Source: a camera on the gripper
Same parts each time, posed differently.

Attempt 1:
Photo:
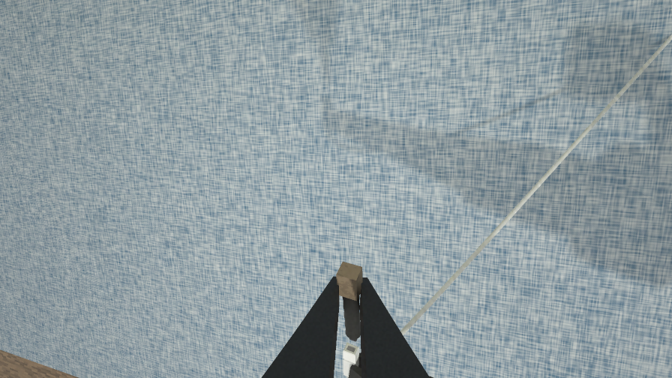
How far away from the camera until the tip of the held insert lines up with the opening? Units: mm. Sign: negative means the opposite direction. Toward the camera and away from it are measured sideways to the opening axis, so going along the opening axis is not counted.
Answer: 0

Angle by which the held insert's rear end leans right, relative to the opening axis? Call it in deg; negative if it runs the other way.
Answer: -2

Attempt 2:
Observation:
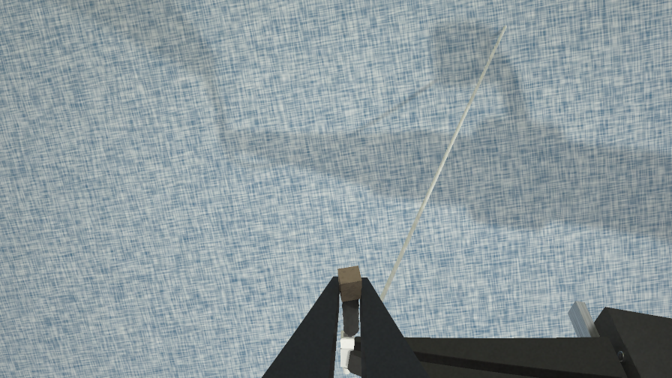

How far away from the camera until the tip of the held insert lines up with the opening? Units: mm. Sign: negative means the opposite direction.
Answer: 0

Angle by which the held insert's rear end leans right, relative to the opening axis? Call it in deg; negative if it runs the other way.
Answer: -2

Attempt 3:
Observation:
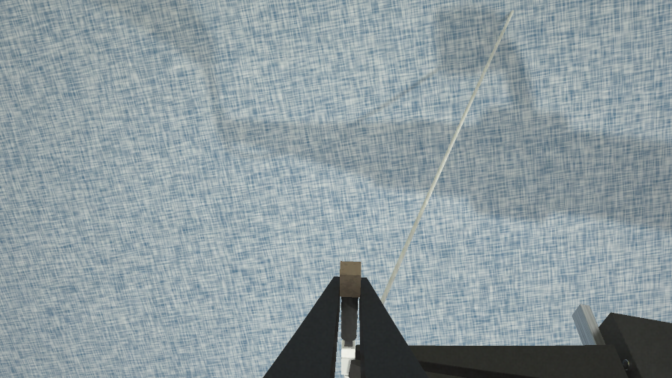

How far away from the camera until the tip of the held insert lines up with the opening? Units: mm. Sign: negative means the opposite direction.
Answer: 0

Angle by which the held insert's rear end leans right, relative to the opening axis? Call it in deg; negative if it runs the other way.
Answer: 0

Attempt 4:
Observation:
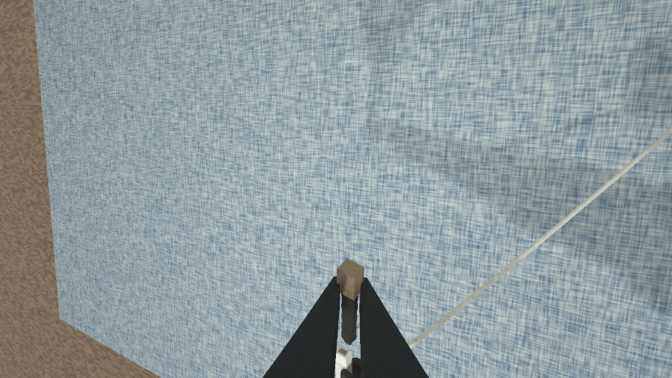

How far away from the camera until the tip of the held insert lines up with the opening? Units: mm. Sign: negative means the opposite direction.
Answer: -3

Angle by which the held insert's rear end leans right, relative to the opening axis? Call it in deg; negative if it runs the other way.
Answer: 2
